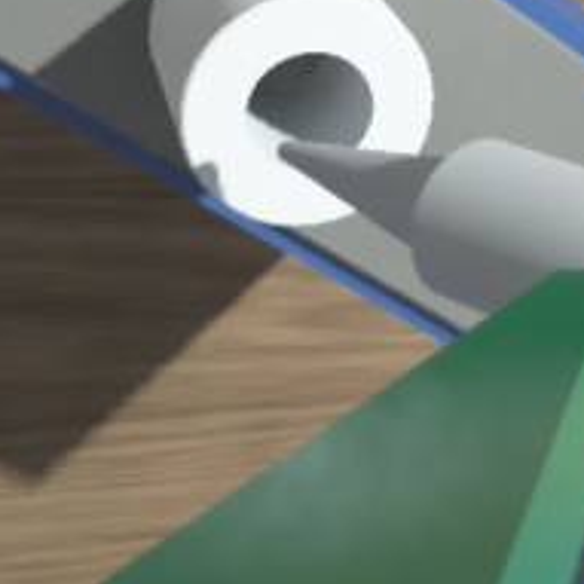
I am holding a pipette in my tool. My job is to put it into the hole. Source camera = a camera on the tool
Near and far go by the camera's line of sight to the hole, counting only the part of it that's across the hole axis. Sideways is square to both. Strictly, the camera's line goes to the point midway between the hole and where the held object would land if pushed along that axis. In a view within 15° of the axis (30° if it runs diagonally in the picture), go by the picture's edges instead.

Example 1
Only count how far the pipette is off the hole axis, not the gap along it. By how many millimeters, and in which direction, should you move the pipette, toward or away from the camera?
1.6 mm away from the camera
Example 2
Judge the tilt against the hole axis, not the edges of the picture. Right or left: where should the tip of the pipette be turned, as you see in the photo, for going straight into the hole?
right
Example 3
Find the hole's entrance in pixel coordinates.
(310,111)
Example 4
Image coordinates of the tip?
(285,150)
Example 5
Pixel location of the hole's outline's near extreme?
(283,59)
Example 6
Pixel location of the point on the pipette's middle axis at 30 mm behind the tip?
(499,227)
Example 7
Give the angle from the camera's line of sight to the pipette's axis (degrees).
40.3°
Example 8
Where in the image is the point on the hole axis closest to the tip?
(328,144)
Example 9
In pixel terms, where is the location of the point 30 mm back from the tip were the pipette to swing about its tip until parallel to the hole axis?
(345,275)
